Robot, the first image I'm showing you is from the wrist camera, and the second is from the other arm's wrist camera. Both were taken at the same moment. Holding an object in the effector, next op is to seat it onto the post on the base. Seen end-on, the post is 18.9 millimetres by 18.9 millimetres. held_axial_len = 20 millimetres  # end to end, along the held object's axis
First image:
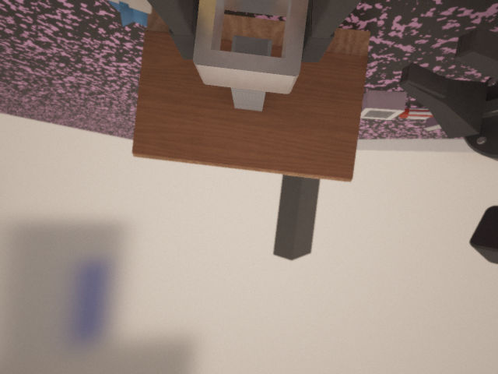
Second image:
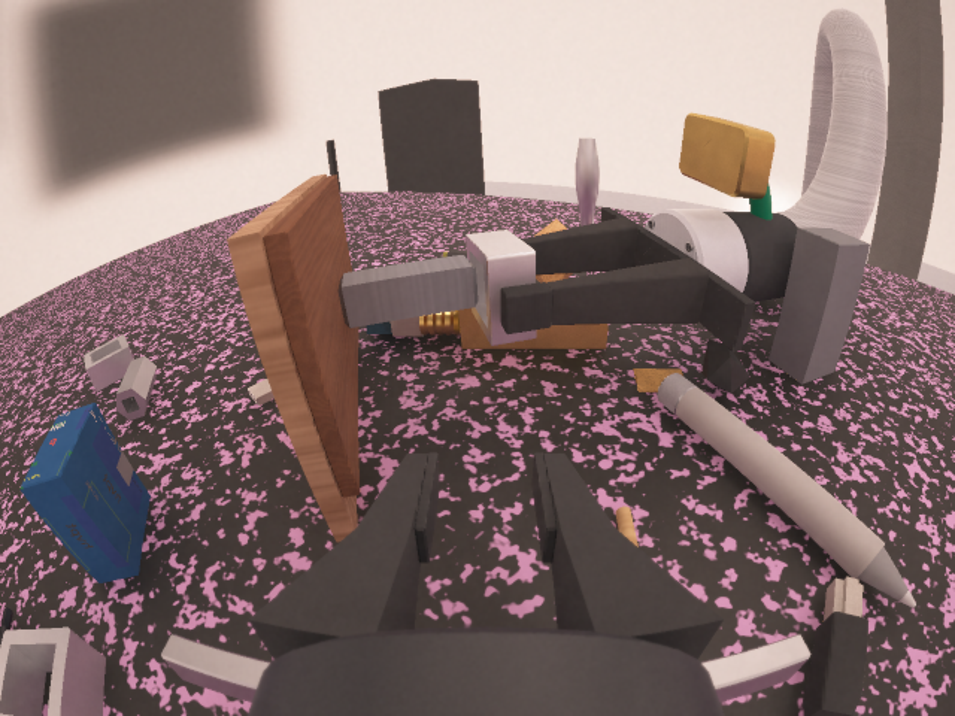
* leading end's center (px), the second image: (477, 287)
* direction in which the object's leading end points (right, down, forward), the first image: [0.00, -0.03, 1.00]

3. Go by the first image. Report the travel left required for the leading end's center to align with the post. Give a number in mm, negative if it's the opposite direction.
0.4
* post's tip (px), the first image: (250, 55)
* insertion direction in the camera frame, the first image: [0.00, -0.03, 1.00]
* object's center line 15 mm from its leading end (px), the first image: (252, 24)

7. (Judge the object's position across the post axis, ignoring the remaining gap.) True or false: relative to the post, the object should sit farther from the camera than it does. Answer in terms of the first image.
False

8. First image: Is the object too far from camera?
Yes
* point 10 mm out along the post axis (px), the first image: (250, 44)
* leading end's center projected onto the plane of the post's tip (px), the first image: (251, 46)
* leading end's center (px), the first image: (251, 44)
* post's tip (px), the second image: (473, 279)
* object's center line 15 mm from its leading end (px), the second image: (509, 282)

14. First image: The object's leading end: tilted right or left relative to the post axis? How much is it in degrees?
0 degrees
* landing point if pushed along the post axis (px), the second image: (474, 288)

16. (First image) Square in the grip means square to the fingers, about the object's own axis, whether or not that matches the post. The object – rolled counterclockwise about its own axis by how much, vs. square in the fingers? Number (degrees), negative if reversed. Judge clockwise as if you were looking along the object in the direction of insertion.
-5
